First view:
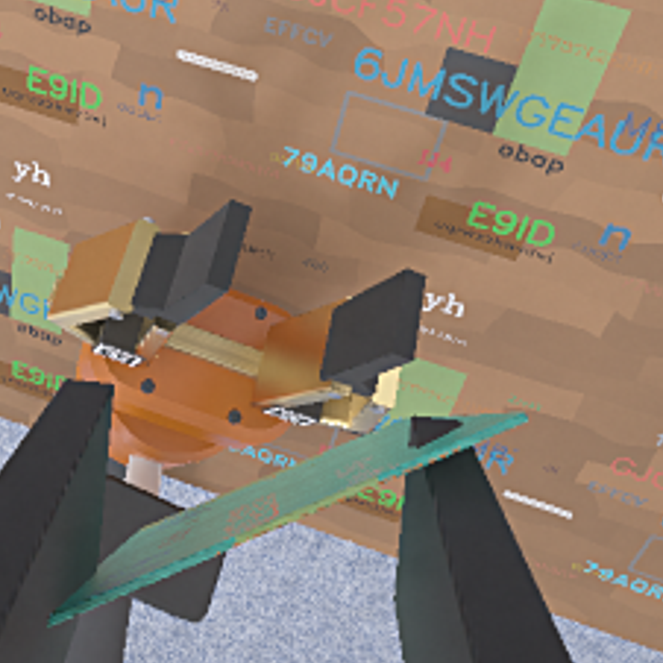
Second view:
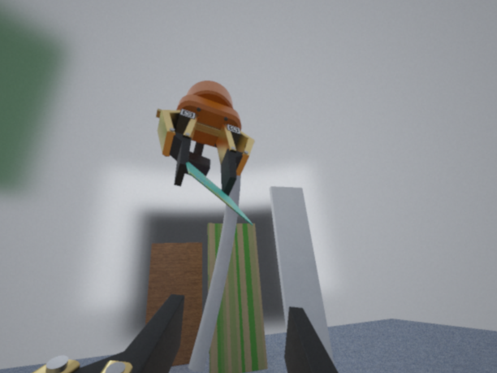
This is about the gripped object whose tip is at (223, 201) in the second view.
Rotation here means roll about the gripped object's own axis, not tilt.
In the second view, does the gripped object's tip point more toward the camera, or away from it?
Toward
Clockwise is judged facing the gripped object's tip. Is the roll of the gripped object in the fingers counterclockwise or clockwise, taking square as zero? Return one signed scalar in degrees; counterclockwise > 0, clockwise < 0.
-25
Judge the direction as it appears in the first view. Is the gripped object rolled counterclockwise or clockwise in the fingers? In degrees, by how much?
Counterclockwise, 25 deg
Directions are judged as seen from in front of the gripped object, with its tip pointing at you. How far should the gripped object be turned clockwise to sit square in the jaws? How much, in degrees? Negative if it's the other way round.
-25
